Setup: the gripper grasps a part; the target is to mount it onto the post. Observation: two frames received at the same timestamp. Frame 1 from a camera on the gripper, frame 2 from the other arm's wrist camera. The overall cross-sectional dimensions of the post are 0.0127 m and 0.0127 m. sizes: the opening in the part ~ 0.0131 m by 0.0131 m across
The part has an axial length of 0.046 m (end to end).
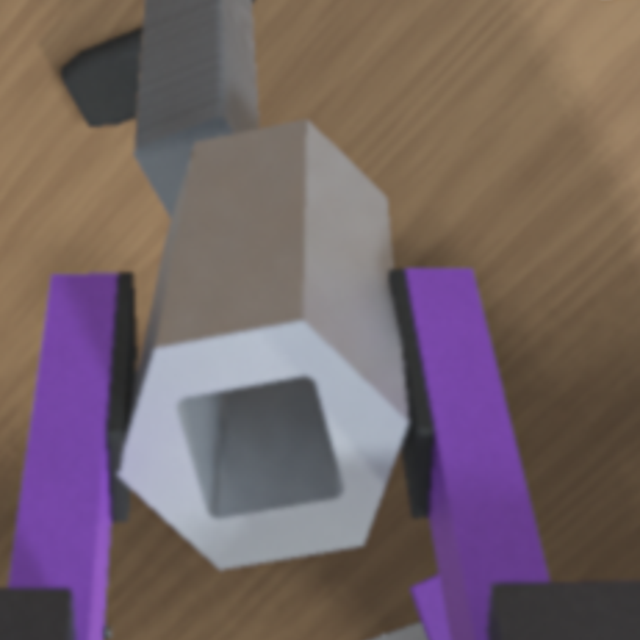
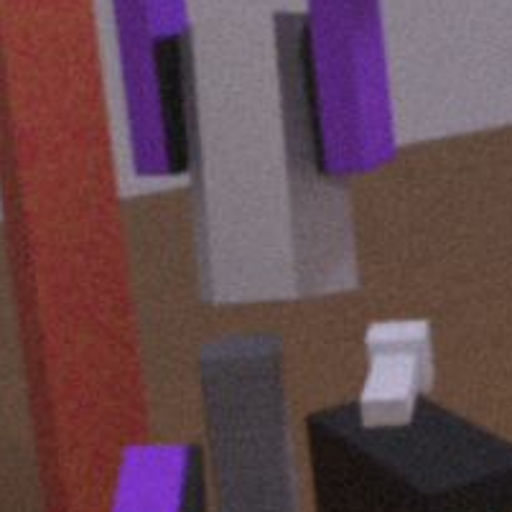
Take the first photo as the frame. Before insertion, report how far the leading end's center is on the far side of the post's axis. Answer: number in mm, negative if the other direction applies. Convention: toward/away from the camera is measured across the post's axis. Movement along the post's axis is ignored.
+0.8
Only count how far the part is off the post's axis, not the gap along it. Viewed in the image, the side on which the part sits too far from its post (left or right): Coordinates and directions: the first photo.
Right
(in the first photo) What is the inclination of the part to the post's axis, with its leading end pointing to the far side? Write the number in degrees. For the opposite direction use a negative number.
+10
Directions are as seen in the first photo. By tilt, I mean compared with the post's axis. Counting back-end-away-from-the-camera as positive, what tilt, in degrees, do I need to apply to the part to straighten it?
10 degrees
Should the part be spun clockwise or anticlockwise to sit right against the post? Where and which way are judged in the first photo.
anticlockwise
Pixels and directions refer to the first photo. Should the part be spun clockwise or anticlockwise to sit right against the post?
anticlockwise
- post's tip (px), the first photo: (198, 171)
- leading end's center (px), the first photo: (274, 219)
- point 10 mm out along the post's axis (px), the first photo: (198, 220)
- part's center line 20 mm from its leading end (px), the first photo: (269, 304)
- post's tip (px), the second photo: (239, 346)
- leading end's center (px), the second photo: (277, 296)
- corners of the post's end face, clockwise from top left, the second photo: (208, 338), (280, 331), (272, 354), (196, 361)
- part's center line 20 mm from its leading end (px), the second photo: (267, 175)
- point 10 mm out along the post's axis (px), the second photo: (232, 288)
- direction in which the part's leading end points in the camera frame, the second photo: [0.09, 0.99, -0.07]
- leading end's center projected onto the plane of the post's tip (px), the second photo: (284, 349)
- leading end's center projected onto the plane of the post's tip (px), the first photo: (271, 174)
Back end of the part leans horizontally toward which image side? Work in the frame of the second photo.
Right
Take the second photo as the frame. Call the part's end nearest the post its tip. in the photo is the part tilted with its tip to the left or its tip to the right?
left
